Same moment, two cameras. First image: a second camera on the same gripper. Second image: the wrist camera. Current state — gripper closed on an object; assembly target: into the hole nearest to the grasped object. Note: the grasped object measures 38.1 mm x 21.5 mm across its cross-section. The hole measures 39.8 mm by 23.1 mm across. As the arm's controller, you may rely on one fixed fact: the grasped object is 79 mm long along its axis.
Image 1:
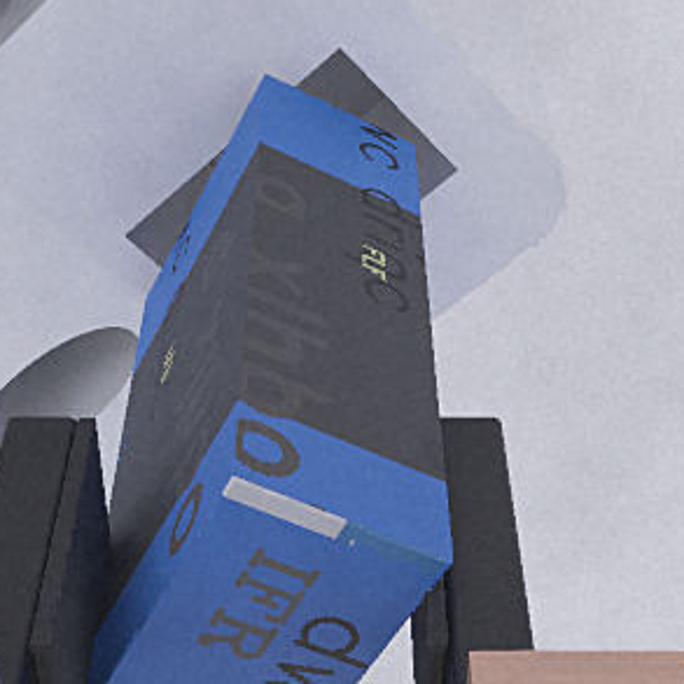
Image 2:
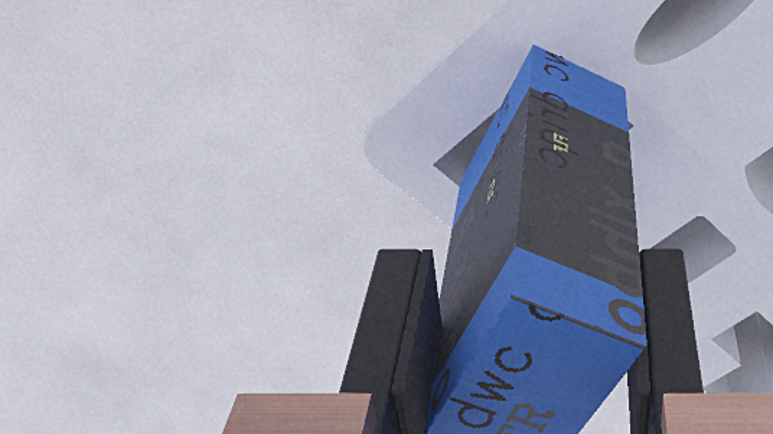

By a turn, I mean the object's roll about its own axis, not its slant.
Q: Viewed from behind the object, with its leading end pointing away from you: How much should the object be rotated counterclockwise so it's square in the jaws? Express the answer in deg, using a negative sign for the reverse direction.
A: 28
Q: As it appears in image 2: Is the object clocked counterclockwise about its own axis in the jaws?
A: no
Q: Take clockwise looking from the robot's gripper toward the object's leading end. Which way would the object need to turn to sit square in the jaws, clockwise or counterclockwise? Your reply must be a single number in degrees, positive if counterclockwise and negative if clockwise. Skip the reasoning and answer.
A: 28
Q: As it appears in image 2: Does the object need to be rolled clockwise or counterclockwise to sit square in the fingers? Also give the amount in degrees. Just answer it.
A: counterclockwise, 28°
